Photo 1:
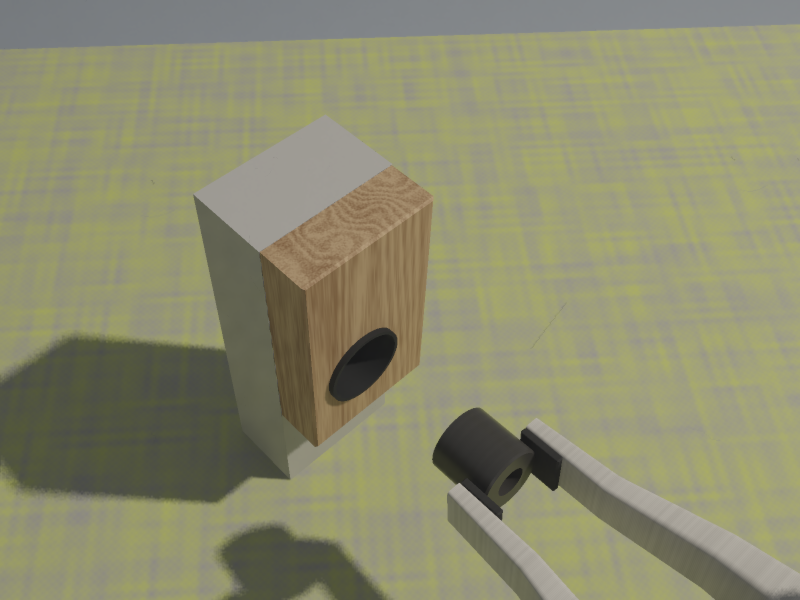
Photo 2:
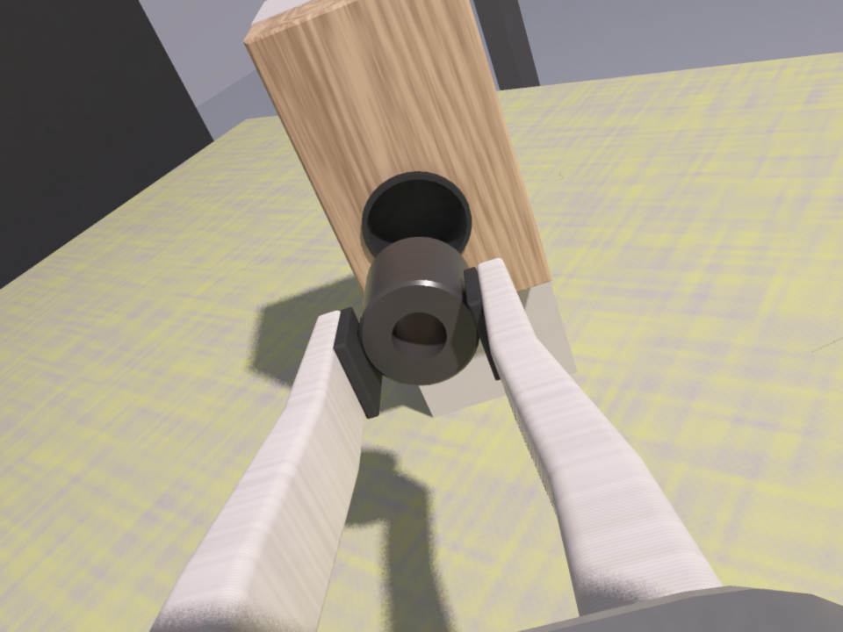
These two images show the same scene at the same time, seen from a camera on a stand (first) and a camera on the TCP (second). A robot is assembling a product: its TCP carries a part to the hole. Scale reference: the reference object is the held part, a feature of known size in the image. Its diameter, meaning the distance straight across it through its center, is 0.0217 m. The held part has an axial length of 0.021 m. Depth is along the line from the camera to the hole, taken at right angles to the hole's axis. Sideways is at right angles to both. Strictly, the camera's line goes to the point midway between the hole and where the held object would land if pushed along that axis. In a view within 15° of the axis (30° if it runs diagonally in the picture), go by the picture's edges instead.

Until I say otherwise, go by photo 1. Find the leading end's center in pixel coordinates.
(459, 437)
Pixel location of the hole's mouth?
(366, 366)
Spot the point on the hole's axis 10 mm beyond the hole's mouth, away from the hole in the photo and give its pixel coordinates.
(387, 386)
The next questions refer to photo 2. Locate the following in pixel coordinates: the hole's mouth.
(417, 226)
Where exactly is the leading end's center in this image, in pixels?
(419, 286)
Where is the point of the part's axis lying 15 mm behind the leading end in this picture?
(419, 321)
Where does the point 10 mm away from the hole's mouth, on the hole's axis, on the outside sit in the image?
(419, 244)
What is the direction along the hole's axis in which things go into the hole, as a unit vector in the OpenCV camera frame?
[-0.07, -0.54, 0.84]
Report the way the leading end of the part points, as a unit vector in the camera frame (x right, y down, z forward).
[0.00, -0.47, 0.88]
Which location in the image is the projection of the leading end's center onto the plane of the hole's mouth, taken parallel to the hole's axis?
(408, 205)
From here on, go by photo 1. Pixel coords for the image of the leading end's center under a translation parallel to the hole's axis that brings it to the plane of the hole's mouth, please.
(366, 355)
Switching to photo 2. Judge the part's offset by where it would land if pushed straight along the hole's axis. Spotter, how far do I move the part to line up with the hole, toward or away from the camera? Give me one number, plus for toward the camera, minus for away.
-6.2 mm
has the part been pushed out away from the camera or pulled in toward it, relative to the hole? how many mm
pulled in toward the camera, 6.2 mm
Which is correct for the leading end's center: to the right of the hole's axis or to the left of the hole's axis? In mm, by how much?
Left, 1.4 mm
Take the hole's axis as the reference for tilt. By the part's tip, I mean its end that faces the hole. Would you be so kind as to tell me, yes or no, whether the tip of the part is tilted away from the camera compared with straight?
Yes
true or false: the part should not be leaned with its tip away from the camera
true
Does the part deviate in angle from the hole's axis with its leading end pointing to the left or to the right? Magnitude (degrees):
Right, 3.3°
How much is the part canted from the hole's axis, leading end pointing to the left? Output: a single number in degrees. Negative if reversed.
-3.3
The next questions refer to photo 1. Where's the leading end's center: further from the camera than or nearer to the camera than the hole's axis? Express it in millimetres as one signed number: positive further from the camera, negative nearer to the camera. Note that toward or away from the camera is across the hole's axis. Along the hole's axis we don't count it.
-5.8
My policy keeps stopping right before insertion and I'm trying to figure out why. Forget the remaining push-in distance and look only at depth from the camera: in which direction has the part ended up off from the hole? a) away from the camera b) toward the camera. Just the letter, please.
b
